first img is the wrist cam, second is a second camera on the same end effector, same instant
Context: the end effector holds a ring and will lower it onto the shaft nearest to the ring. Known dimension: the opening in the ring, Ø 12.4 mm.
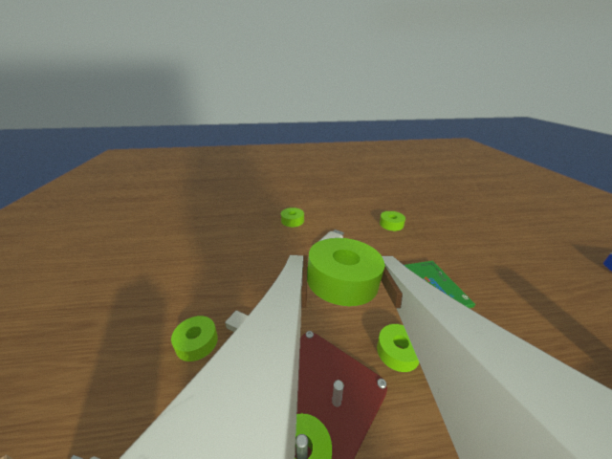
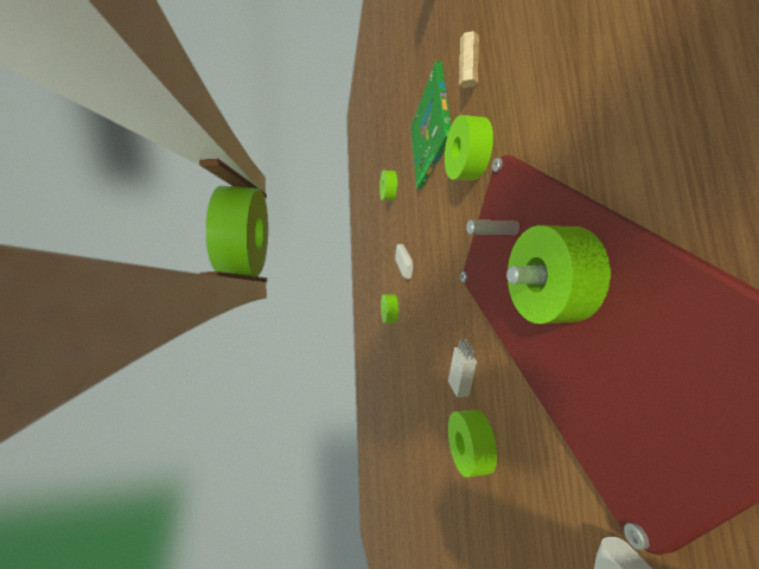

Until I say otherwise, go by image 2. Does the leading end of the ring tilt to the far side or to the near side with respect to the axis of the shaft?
near side
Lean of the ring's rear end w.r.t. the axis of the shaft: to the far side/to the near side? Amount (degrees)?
far side, 4°
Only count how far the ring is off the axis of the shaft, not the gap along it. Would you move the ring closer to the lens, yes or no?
Yes
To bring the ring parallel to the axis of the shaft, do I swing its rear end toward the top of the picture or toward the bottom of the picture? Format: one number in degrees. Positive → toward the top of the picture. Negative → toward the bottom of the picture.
-3
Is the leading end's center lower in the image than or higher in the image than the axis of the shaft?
lower
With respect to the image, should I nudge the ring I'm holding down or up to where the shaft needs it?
up
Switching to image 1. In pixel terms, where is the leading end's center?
[342, 280]
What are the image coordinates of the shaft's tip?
[338, 384]
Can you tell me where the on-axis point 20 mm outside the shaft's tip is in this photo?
[341, 366]
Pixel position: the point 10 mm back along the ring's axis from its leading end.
[345, 263]
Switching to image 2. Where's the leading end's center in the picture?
[259, 233]
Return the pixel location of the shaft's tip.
[468, 226]
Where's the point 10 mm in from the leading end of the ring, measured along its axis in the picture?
[232, 231]
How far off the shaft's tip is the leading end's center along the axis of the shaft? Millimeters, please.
87.2 mm
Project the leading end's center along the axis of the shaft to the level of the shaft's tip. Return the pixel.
[466, 236]
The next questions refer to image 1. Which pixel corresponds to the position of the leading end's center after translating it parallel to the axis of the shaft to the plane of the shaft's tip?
[332, 380]
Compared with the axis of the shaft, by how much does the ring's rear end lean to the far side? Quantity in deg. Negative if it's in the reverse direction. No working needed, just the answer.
+4
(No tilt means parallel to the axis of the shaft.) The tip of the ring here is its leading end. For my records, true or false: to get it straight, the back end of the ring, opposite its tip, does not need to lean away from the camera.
True
